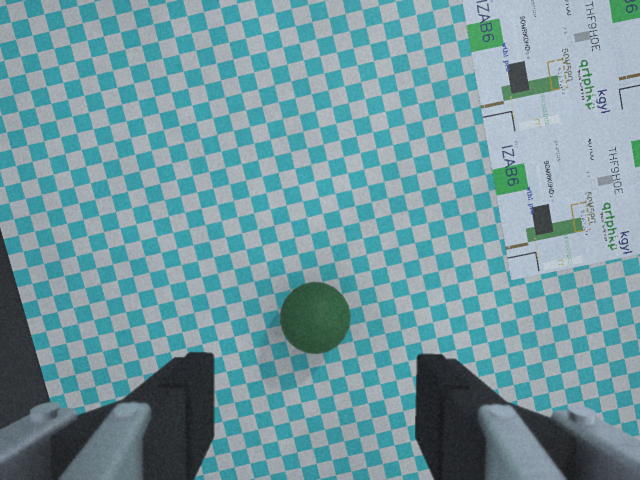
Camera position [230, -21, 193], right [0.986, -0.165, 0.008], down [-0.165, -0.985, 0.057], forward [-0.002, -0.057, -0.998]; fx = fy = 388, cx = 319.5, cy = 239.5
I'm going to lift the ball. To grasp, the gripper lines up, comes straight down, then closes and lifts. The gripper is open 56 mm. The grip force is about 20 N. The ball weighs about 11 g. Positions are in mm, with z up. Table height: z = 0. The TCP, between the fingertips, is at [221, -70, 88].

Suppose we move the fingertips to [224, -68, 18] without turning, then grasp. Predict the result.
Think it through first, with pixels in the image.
Open fingertips: [261, 320] and [383, 321]
Their height above the table: 18 mm
Way in: clear.
The fingers overlap it by 15 mm from their tips.
Width at the pads: 32 mm
Once gripped, the pads press on it about 10° from head-on.
Weight: about 11 g
Center of mass: [315, 317], 1 mm horizontally from the middle of where it's gripped
The pads can hold that.
Answer: It's held firmly, and lifts cleanly.
